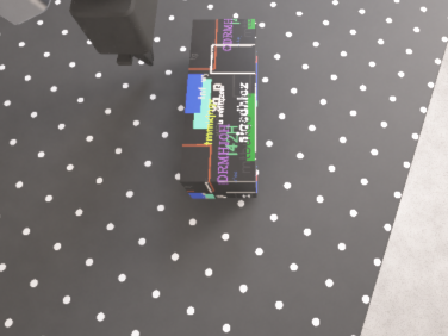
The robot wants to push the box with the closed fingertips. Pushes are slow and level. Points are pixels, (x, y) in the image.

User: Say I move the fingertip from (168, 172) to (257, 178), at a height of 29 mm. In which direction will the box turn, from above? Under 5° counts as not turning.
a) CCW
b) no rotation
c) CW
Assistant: a
